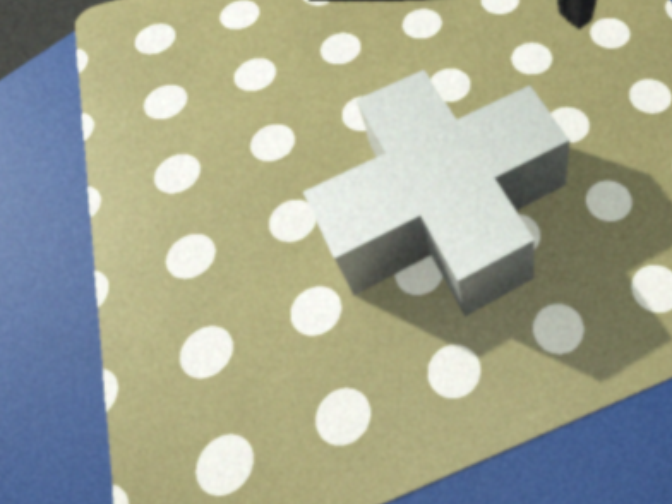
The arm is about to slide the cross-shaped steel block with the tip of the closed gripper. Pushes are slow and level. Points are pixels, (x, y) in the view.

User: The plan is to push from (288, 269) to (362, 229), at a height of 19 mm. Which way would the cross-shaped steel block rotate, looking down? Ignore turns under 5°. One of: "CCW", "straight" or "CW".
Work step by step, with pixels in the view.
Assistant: In the view, it goes mostly right.
The center of mass is at (443, 188).
The push's line passes through the center of mass.
Pushing right, through the center of mass, slides it with almost no turn.
Answer: straight
